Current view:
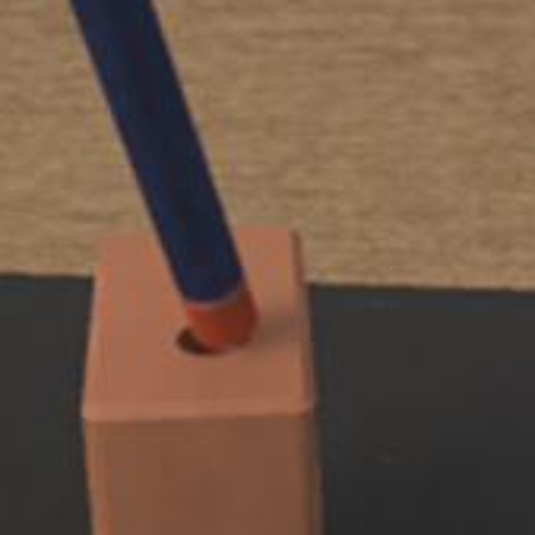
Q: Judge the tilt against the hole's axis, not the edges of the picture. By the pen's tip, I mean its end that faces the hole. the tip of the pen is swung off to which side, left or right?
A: right
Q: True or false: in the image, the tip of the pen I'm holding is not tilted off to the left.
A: True
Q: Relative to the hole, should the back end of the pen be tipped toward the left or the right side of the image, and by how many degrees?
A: Toward the right side, 11 degrees
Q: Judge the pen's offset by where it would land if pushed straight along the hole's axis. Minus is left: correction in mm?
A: -2 mm
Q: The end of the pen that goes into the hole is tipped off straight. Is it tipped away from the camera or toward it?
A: away
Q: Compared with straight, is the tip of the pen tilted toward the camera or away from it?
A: The tip is tilted 20° away from the camera.
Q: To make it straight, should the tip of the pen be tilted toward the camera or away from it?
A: The tip should be tilted 20° toward the camera.
